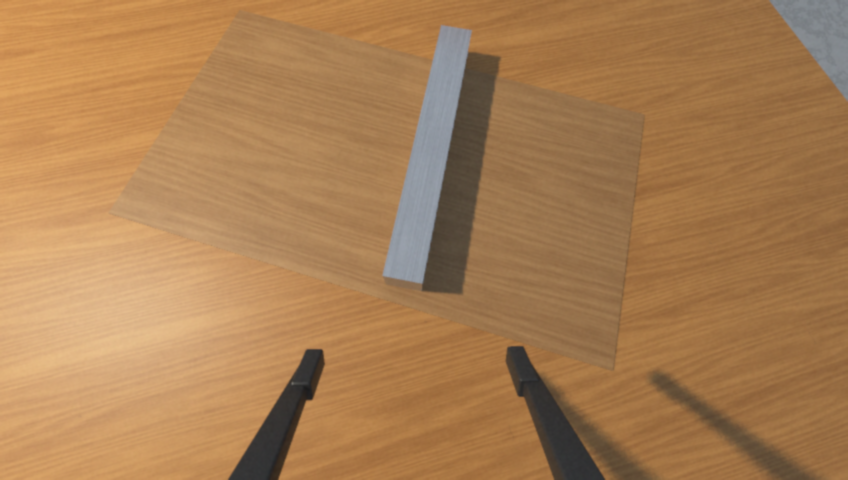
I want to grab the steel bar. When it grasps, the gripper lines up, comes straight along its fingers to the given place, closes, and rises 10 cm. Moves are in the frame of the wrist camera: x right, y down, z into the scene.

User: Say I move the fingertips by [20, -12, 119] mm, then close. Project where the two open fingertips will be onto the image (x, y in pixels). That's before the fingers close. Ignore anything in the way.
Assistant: [397, 286] and [494, 285]

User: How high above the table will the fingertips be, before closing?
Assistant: 9 mm

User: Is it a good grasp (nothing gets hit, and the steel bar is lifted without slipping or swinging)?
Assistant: No

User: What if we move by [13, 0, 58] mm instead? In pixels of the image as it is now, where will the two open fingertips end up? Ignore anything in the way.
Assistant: [377, 322] and [505, 320]

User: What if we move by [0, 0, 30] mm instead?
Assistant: [342, 335] and [491, 333]
